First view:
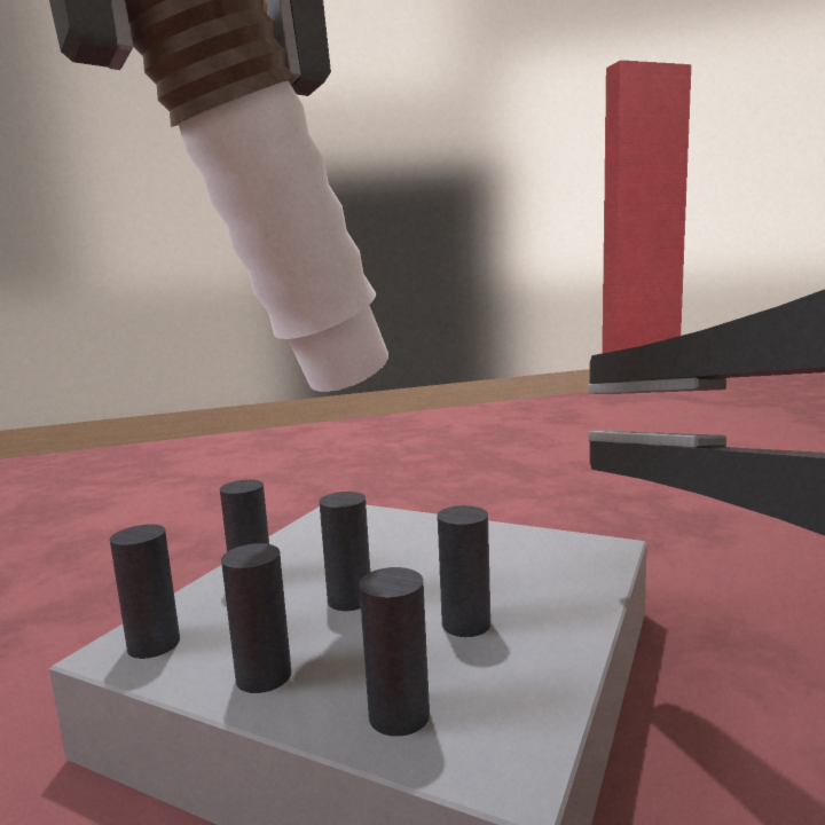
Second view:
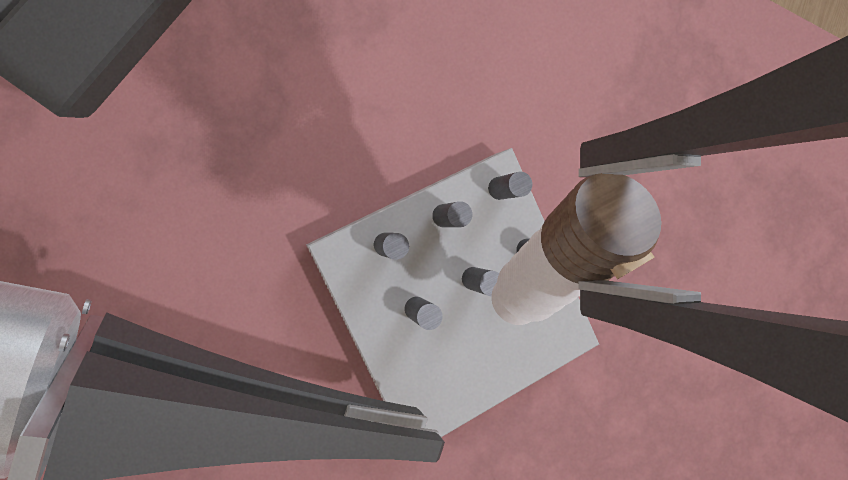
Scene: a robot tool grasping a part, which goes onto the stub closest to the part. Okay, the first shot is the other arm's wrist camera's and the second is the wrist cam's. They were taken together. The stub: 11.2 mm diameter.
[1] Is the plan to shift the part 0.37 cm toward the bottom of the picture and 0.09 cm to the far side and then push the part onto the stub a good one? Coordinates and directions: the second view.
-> Not yet. That move goes the wrong way. Swing the part's rear end 21° toward the bottom of the picture and 9° to the far side, pivoting on its leading end. Move the part 0.37 cm toward the top of the picture and 0.09 cm to the far side. Then guide it straight on.
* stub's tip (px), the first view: [342, 499]
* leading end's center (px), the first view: [349, 369]
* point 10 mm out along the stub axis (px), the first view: [339, 459]
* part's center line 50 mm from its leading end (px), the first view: [254, 149]
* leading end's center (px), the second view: [515, 300]
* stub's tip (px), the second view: [492, 283]
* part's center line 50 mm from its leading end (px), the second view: [569, 254]
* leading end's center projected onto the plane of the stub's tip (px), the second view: [487, 291]
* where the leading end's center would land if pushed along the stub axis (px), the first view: [358, 497]
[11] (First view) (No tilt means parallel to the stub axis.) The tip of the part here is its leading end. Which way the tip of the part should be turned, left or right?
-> It should be turned to the left.
